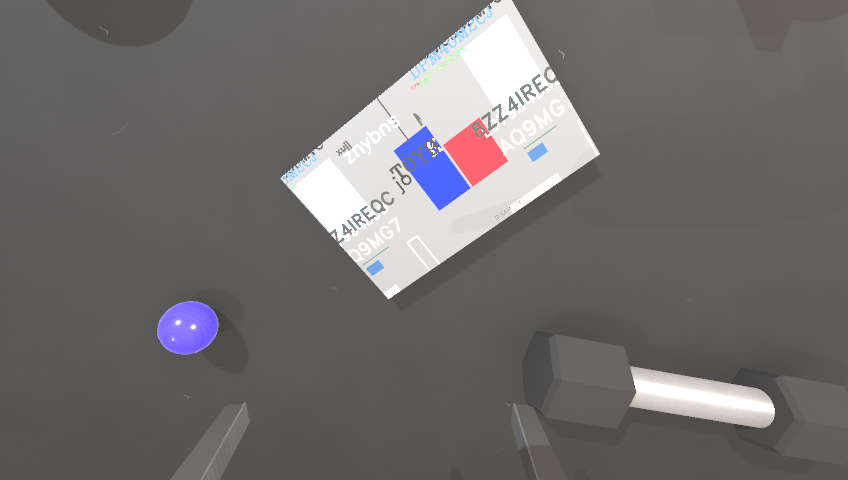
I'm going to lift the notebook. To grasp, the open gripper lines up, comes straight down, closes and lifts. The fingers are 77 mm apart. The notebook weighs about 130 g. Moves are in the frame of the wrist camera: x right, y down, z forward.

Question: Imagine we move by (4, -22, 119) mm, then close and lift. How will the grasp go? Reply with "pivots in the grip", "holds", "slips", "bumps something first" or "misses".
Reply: slips

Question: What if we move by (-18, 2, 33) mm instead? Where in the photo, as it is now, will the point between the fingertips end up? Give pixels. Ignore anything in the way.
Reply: (344, 378)

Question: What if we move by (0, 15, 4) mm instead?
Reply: (382, 458)

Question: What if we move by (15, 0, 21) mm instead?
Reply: (430, 385)

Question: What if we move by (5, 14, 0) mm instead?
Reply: (398, 459)

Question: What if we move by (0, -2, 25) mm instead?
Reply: (388, 374)

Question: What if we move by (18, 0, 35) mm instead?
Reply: (438, 371)
